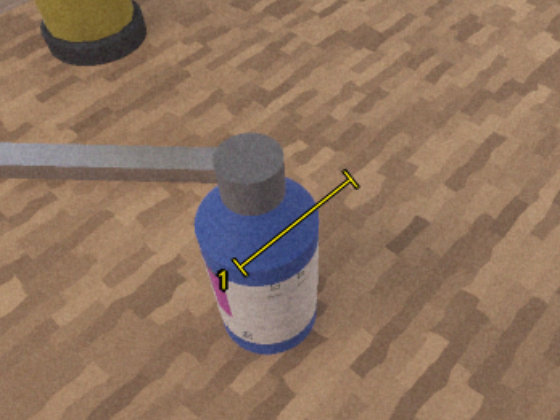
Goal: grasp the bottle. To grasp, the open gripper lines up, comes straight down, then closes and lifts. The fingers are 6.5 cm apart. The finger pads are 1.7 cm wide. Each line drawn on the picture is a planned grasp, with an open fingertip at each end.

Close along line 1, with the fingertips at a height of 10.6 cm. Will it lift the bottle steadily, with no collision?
No.
